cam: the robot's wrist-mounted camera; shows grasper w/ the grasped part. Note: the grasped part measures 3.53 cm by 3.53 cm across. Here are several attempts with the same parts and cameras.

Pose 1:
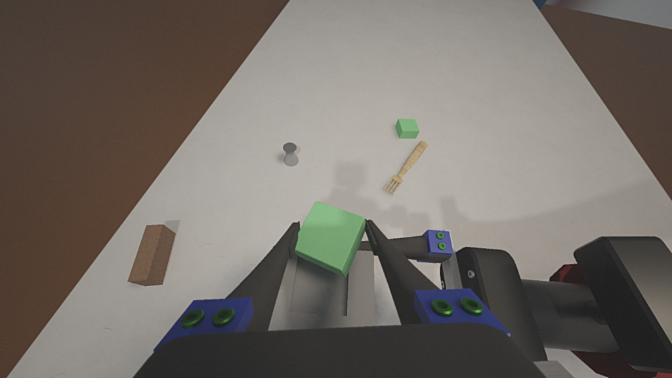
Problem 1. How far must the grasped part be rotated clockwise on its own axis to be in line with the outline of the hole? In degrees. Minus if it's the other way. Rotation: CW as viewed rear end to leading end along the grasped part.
-21
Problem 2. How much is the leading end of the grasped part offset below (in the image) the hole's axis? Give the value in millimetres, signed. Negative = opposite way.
-25.3
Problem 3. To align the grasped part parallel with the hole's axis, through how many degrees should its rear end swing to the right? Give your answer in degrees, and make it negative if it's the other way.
8

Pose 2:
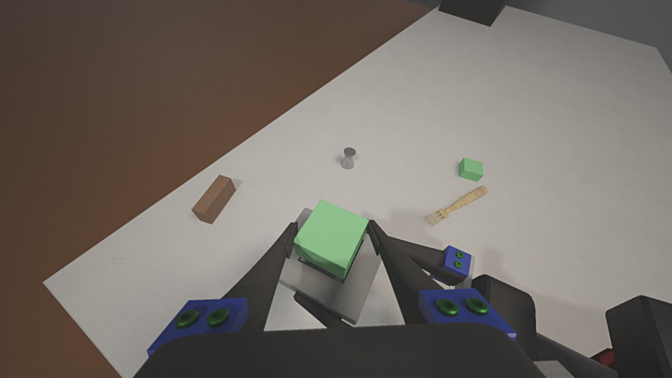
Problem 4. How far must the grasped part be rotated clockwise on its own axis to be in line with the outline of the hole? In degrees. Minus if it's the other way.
0
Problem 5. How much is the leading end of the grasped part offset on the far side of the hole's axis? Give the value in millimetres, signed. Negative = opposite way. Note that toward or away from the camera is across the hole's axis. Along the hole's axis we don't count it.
-0.1
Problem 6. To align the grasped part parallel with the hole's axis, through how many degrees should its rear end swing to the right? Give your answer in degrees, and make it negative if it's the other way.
-2

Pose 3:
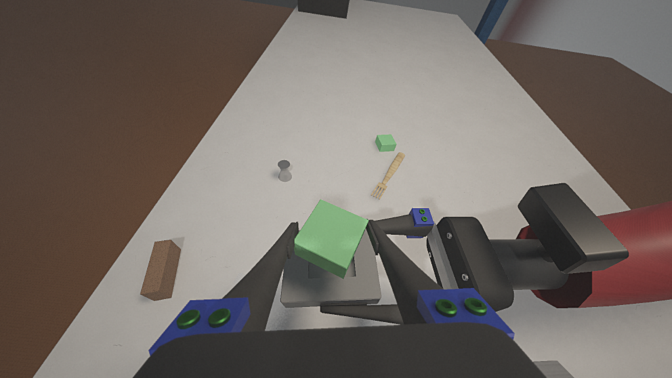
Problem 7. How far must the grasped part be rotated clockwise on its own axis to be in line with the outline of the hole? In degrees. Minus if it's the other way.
-28
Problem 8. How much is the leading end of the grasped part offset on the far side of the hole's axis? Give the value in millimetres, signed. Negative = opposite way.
-3.7
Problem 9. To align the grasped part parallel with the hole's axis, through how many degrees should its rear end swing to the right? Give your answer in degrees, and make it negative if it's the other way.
-4

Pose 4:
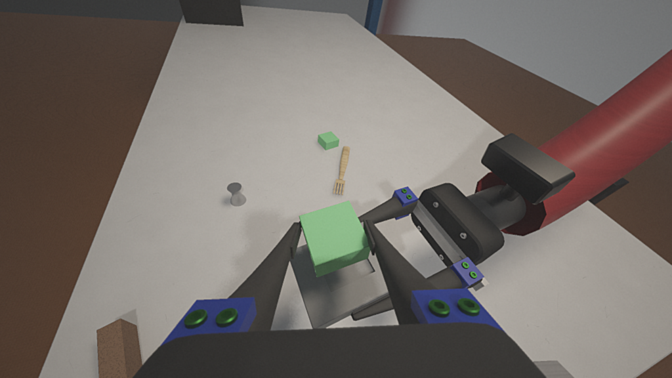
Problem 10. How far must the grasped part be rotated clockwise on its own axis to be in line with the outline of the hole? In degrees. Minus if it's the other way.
-4
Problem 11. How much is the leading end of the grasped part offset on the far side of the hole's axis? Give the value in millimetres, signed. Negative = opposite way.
1.4
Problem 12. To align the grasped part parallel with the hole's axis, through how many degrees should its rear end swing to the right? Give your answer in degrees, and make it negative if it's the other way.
1

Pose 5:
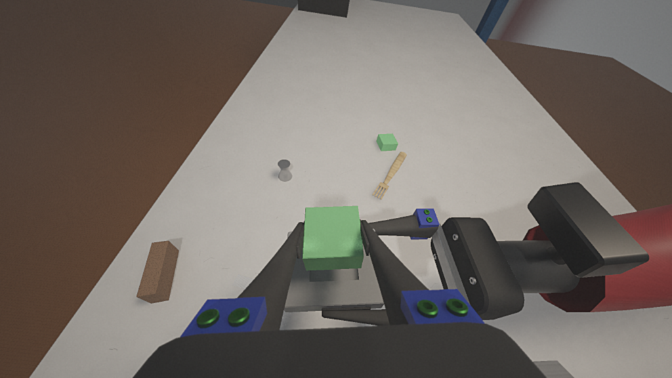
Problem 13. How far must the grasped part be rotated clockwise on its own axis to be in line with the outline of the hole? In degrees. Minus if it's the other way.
0
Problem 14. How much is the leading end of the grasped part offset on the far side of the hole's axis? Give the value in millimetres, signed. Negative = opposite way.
0.0
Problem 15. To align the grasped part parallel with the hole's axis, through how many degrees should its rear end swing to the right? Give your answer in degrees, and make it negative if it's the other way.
0

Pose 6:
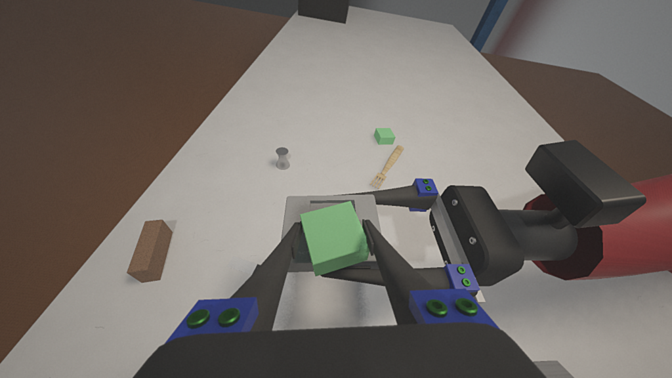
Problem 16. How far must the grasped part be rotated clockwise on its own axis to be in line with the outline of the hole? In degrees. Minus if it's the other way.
15
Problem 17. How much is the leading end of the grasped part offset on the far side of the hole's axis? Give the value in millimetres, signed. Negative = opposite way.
-22.0
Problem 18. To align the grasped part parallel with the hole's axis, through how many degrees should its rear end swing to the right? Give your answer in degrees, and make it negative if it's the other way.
1

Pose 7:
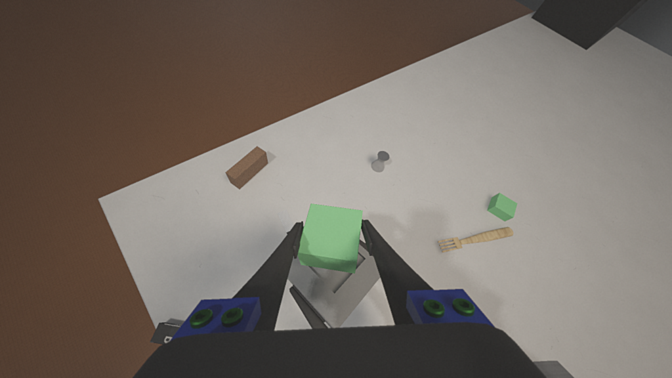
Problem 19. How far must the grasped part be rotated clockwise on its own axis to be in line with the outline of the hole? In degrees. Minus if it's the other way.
34
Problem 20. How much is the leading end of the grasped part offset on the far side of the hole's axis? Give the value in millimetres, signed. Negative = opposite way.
1.5
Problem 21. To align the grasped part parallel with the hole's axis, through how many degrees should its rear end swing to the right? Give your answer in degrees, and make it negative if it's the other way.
5

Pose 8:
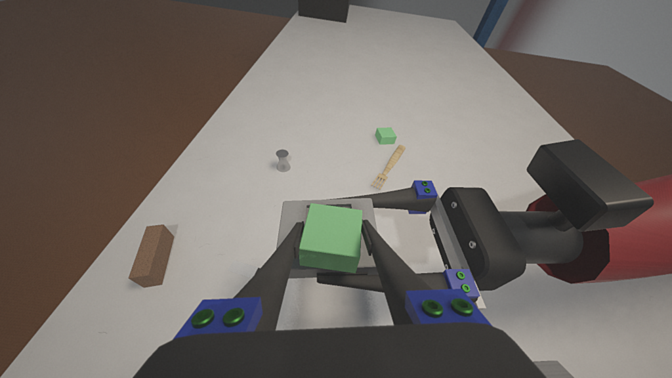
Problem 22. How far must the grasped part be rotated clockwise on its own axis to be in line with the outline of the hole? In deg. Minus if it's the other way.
-9
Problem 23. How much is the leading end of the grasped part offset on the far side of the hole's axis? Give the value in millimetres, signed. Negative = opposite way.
-19.2
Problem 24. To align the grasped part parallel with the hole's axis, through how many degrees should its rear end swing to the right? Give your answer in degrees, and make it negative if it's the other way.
-5
